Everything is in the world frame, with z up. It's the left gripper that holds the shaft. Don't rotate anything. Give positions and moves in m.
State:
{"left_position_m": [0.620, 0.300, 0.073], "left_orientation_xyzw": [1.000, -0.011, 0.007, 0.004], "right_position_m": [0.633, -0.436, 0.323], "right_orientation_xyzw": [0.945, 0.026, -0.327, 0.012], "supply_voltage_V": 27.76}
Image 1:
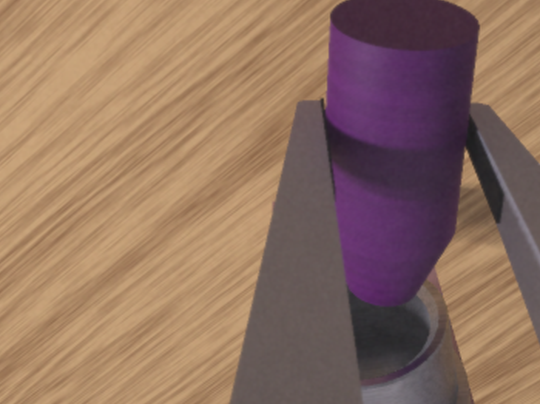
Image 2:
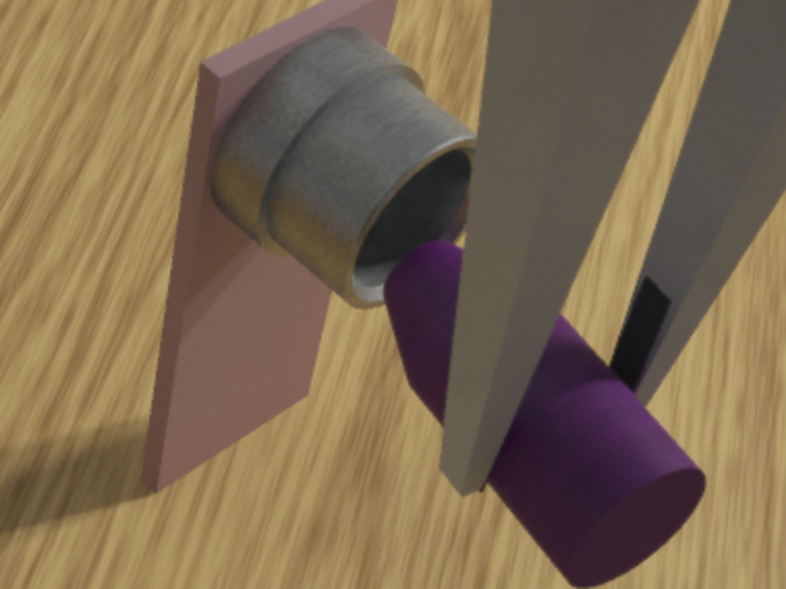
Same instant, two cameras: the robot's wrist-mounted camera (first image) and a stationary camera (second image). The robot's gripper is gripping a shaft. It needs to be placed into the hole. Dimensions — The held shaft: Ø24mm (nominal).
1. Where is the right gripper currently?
[0.633, -0.436, 0.323]
